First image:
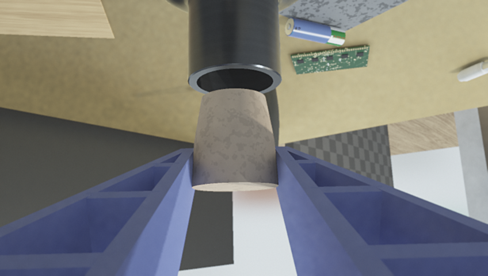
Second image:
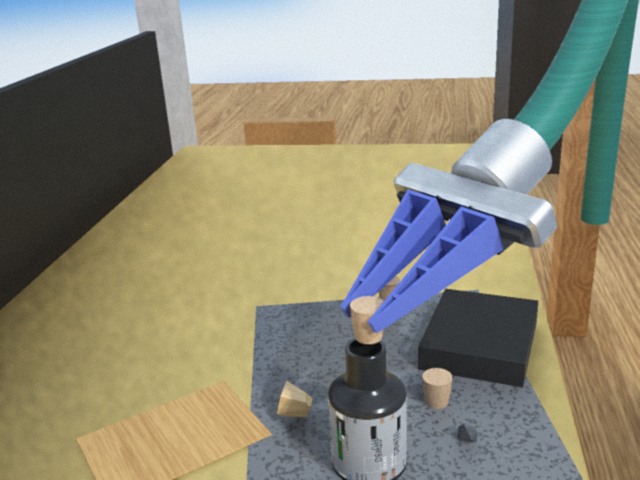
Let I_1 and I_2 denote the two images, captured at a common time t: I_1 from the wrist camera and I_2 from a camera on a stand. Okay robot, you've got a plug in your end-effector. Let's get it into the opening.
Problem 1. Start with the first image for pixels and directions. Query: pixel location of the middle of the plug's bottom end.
x=233, y=99
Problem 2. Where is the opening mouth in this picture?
x=235, y=83
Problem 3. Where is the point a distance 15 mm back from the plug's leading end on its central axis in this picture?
x=234, y=144
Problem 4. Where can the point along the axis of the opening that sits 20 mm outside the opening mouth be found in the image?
x=236, y=140
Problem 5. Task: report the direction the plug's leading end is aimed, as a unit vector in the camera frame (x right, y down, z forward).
[-0.03, -0.98, 0.22]
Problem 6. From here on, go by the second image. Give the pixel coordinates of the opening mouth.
x=365, y=347
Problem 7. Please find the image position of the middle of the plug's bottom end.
x=368, y=336
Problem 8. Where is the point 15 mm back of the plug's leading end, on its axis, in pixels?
x=368, y=320
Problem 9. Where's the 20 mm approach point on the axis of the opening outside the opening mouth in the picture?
x=364, y=324
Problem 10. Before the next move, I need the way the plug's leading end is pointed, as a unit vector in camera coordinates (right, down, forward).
[0.05, 0.91, 0.41]
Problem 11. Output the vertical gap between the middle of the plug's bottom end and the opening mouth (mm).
7.2
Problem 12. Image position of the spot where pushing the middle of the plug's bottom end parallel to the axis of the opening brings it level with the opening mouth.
x=369, y=344
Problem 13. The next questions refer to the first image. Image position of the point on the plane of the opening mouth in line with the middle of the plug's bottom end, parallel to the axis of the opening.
x=233, y=78
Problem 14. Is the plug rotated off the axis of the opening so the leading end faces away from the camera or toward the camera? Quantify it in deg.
0.0°
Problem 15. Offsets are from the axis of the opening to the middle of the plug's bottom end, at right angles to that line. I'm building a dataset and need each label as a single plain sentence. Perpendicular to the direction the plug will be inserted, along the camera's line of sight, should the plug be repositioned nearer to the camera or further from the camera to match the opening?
It should be repositioned further from the camera.
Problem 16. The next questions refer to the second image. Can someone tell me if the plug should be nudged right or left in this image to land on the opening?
It should be nudged left.
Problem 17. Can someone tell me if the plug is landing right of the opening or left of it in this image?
It's landing right of it.
